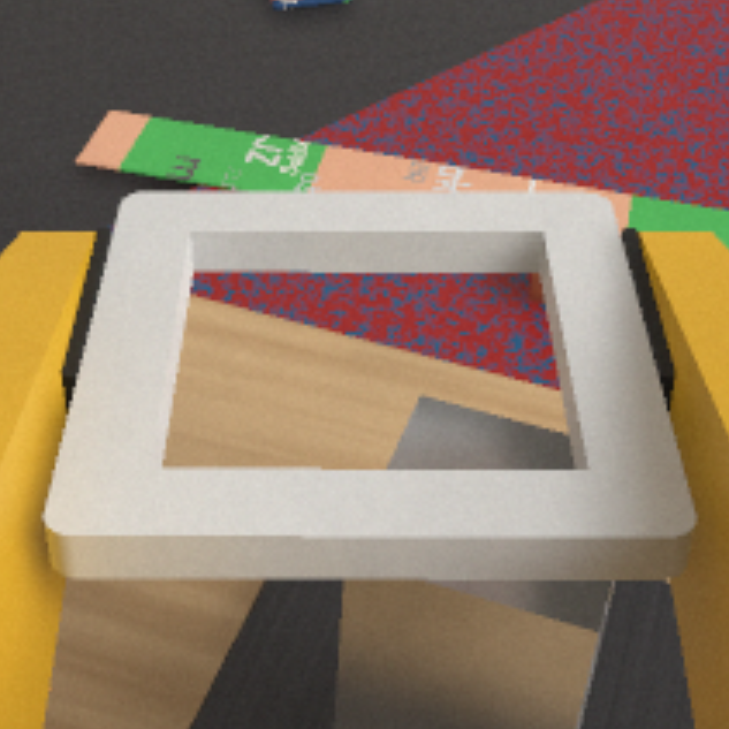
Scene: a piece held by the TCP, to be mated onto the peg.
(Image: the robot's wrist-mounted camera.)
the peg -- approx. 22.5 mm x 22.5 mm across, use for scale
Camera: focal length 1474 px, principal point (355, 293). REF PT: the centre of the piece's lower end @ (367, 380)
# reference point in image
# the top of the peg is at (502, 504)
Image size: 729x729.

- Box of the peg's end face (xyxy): [345, 394, 646, 632]
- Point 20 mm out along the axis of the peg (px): (529, 337)
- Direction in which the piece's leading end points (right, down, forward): [0.00, 0.82, 0.58]
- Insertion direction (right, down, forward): [-0.05, 0.78, 0.62]
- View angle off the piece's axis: 51°
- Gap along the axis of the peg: 10.2 mm
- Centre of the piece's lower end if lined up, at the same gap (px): (515, 422)
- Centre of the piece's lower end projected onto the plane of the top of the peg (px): (361, 461)
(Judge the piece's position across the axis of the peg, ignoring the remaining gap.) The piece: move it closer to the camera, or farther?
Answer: Closer
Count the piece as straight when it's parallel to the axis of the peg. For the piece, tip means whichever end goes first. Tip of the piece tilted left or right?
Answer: Right
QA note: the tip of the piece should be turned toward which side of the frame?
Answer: Left
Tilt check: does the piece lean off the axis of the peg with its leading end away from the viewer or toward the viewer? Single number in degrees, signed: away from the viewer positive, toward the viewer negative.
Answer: -3
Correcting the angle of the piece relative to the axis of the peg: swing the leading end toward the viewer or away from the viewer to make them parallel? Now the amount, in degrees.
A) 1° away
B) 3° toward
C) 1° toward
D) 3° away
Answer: D
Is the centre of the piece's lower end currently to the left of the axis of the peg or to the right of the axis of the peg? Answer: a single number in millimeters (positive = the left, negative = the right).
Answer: 13.3
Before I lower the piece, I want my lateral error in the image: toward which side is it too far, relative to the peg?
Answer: The left.
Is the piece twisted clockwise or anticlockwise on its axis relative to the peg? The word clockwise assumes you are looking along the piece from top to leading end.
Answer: Anticlockwise
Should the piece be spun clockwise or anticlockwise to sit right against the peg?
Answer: clockwise
